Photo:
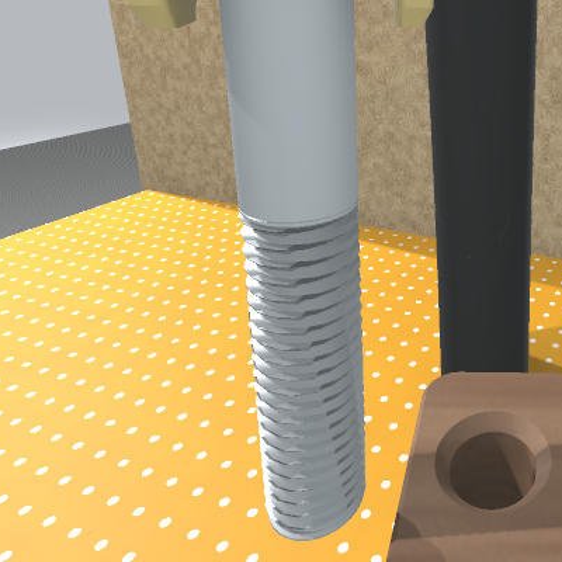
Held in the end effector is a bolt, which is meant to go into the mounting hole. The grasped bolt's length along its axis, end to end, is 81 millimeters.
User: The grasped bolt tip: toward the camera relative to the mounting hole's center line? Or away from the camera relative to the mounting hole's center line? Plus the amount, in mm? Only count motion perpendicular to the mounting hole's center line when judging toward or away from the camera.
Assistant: 1.4 mm toward

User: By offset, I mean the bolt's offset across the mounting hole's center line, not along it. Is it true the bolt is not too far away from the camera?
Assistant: Yes

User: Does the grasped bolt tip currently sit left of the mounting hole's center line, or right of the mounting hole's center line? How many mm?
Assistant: 23.1 mm left

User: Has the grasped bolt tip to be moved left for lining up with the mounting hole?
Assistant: no

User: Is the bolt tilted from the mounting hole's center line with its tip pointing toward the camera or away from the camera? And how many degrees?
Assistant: 0°

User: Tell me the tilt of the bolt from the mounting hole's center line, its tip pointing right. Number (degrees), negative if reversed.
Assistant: -2

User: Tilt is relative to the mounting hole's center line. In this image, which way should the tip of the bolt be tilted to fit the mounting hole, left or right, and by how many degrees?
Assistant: Right, 2 degrees

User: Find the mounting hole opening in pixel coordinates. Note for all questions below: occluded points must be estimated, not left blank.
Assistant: (493, 457)

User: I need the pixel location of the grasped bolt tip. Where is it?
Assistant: (317, 497)

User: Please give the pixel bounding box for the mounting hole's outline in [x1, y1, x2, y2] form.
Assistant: [449, 421, 536, 498]

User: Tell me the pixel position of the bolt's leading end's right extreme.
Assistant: (364, 490)

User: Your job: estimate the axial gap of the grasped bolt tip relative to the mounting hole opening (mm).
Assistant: 0.4

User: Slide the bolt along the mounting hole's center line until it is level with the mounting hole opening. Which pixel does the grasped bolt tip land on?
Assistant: (318, 499)
